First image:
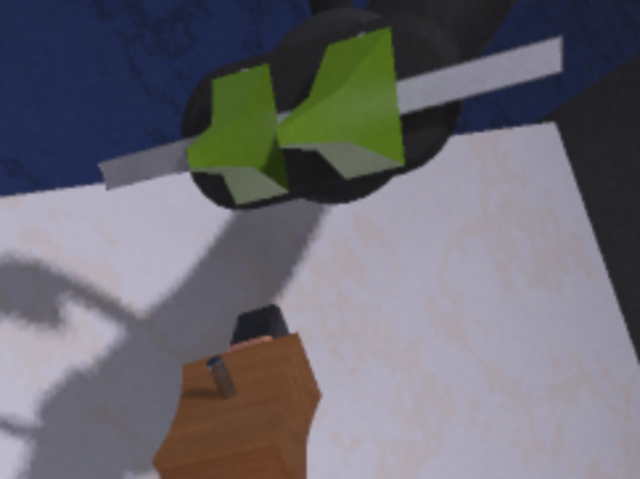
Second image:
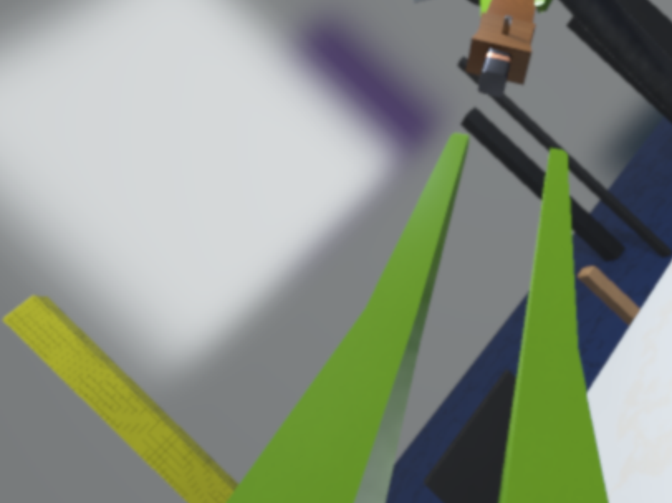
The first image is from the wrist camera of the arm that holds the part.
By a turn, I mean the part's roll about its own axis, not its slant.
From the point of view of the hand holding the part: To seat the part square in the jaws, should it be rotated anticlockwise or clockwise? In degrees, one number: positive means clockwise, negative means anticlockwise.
27
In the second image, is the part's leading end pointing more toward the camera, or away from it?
toward
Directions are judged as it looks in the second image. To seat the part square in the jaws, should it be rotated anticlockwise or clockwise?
anticlockwise
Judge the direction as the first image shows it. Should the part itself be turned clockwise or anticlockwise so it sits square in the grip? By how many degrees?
clockwise, 27 degrees
